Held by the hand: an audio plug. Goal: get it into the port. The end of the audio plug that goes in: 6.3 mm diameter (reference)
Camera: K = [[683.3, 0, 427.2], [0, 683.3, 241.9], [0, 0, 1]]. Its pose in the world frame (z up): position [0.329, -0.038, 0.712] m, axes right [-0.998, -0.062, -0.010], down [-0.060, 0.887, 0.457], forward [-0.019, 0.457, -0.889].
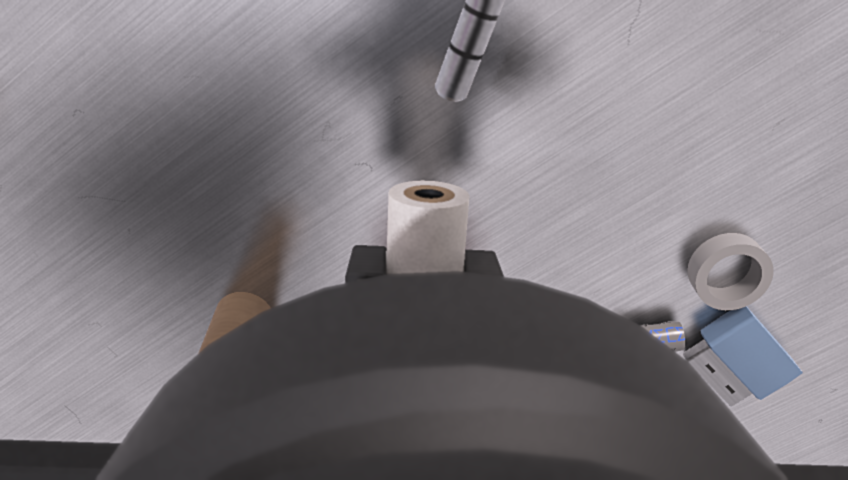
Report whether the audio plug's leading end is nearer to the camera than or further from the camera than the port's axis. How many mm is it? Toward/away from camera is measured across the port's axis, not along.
10.9 mm nearer

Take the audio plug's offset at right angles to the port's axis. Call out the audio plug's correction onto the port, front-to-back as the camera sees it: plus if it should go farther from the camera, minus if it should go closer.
+10.9 mm

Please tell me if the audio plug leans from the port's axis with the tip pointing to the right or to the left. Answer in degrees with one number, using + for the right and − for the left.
-16

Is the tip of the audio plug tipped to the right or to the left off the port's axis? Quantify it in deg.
16° left

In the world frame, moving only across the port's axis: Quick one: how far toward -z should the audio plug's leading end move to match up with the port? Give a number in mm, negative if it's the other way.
11.0

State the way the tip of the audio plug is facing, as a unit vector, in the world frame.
[0.26, 0.95, -0.14]

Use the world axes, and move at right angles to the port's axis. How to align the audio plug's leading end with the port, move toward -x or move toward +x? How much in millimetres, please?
2.5 mm +x

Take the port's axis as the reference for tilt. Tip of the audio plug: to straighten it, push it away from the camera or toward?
Toward

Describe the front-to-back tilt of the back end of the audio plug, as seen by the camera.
Leaning toward the camera

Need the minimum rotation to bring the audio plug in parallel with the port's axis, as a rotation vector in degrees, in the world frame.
[11, -1, 16]

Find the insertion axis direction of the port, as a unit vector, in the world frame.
[-0.01, 1.00, 0.06]

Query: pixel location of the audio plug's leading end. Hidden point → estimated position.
(448, 95)

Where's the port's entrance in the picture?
(429, 193)

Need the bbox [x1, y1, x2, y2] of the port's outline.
[414, 188, 444, 199]

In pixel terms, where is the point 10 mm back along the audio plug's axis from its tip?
(467, 47)

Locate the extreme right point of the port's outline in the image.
(444, 194)

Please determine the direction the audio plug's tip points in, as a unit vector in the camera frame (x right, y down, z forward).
[-0.32, 0.77, 0.55]

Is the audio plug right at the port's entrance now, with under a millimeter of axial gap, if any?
no

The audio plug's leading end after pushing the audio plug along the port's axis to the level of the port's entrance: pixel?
(441, 212)

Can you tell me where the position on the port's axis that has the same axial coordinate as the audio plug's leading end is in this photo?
(435, 84)
